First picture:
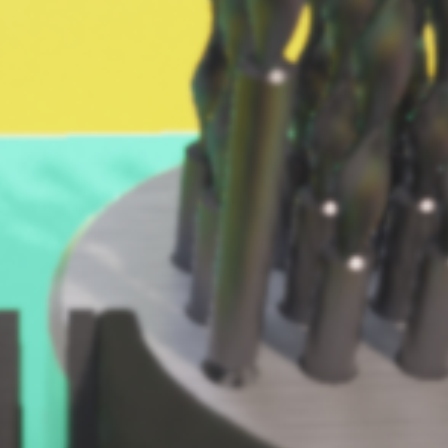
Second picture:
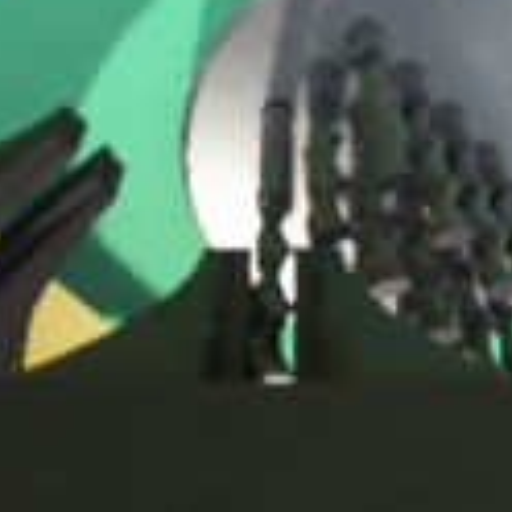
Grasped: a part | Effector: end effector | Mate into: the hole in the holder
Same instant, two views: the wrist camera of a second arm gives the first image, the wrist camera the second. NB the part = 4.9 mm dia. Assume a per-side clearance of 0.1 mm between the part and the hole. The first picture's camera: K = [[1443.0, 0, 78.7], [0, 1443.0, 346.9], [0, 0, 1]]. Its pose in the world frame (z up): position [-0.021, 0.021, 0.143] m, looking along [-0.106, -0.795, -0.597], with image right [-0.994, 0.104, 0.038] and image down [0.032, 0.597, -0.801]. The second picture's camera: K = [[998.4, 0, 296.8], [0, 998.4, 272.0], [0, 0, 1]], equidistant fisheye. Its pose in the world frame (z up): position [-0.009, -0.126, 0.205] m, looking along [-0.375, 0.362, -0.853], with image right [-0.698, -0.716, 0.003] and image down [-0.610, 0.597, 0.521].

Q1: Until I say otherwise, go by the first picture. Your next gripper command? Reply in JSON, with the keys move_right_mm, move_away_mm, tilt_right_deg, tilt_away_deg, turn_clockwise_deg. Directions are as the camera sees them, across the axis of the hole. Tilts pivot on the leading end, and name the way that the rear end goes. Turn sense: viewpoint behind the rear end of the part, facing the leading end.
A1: {"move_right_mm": 0.0, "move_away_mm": 0.0, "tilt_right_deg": 0, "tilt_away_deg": 0, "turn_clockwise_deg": 0}
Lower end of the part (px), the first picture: (232, 357)
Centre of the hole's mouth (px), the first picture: (230, 369)
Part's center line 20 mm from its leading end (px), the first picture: (255, 166)
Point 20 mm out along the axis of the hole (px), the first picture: (254, 182)
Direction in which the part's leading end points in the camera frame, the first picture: [-0.04, 0.80, 0.59]
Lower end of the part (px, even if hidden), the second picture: (277, 119)
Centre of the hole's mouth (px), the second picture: (278, 115)
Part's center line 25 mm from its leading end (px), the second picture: (275, 192)
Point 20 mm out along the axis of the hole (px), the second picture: (276, 171)
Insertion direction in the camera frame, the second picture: [0.00, -0.52, 0.85]
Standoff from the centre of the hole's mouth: 1.4 mm
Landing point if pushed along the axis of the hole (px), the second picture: (278, 115)
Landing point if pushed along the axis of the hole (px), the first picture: (230, 369)
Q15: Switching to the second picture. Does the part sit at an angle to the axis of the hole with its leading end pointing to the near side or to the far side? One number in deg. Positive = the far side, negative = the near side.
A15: 0.2
